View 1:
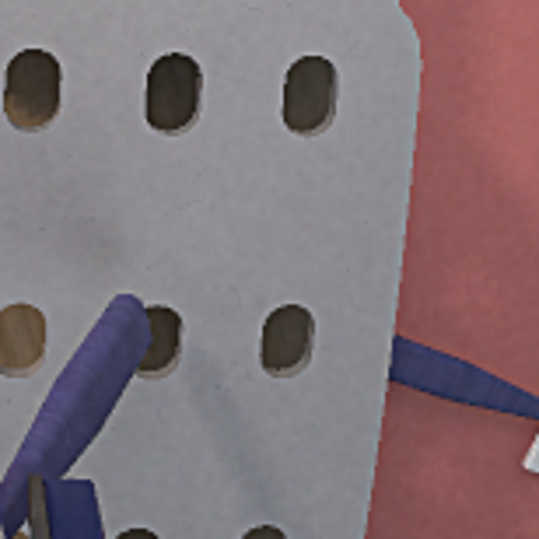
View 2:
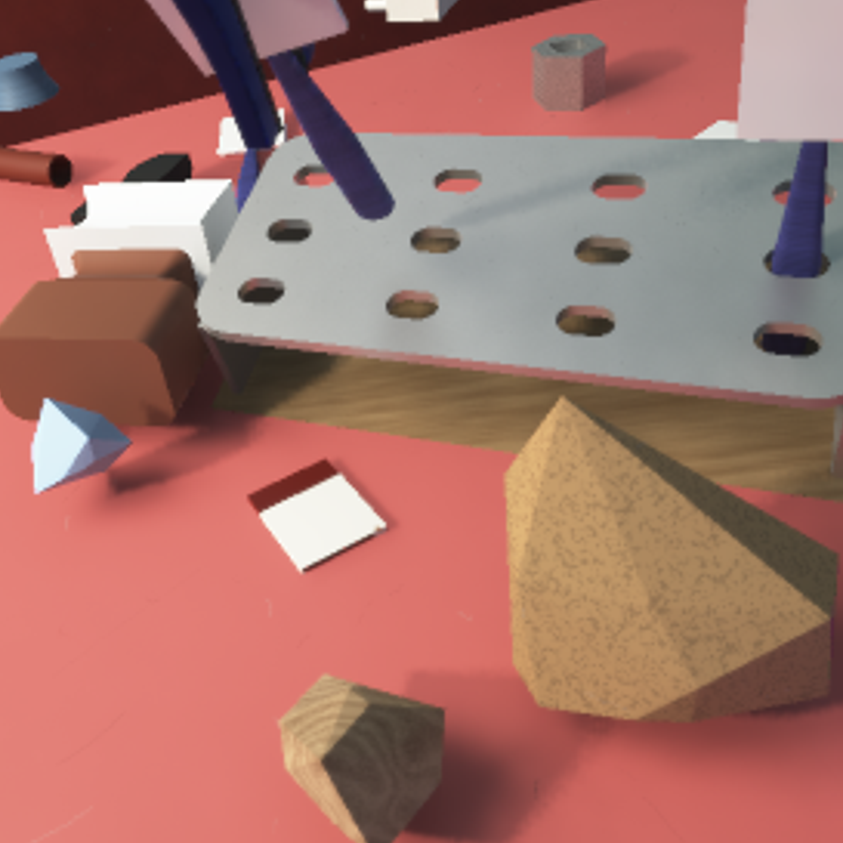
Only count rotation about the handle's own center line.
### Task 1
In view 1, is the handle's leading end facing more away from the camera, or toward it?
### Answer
Away

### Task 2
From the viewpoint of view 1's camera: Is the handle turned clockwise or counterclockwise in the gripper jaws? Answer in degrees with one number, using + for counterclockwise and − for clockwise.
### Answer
16

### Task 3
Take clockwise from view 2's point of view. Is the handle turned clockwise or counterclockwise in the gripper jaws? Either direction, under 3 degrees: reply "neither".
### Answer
Counterclockwise

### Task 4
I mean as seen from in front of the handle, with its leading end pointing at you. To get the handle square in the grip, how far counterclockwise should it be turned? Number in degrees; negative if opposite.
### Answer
16
